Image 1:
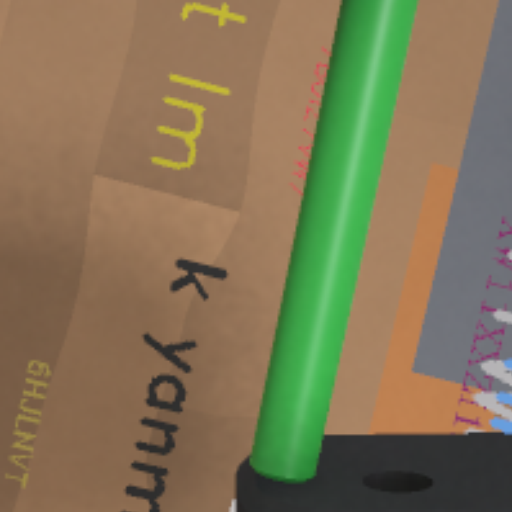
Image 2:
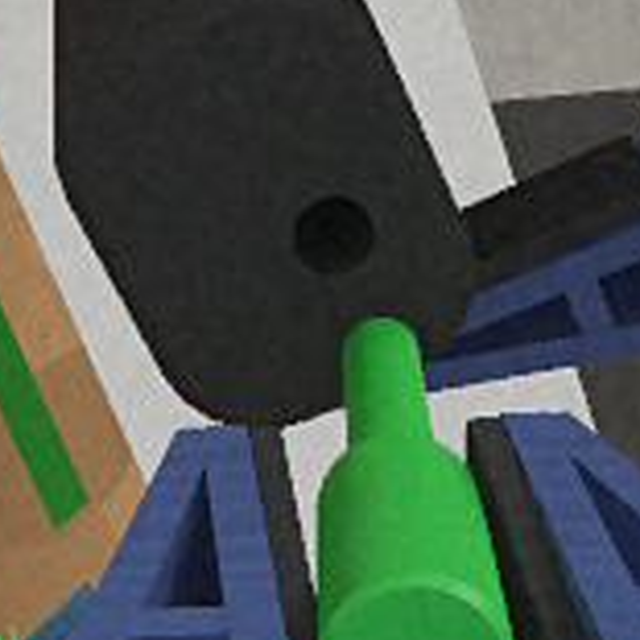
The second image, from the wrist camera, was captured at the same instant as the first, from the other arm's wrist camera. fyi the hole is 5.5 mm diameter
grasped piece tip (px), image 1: [280, 473]
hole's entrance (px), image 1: [397, 481]
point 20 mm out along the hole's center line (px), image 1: [409, 204]
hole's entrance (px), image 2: [333, 235]
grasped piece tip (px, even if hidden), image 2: [380, 352]
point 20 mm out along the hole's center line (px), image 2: [368, 354]
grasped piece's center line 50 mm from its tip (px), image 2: [407, 595]
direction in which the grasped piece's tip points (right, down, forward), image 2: [0.09, -0.32, 0.94]
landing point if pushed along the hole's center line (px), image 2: [379, 349]
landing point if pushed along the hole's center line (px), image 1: [280, 480]
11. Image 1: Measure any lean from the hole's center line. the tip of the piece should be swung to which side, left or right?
right
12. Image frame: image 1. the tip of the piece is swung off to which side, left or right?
left
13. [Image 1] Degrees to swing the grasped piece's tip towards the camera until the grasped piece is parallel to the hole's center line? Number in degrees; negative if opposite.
-2
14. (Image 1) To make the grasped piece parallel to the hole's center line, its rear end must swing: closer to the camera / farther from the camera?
closer
